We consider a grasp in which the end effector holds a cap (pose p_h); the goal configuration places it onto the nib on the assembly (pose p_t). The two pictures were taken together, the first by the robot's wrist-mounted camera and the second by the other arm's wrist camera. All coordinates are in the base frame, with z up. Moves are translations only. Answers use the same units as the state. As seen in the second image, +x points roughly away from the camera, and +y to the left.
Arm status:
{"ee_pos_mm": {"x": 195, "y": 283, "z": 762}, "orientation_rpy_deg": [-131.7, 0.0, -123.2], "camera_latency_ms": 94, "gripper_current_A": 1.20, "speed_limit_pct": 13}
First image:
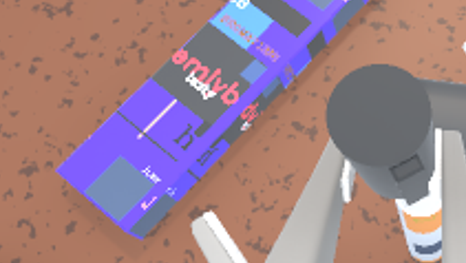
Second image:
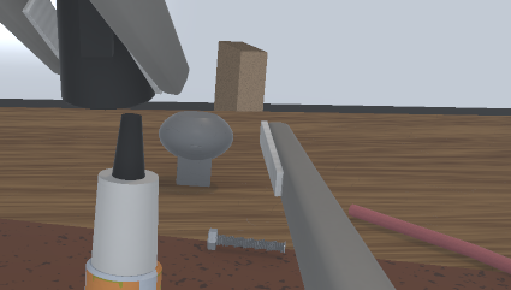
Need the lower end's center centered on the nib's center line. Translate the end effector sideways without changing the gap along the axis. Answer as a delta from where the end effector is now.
{"x": -1, "y": -4, "z": 0}
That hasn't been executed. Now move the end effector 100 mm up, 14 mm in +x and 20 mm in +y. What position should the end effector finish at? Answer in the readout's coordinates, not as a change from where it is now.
{"x": 209, "y": 303, "z": 862}
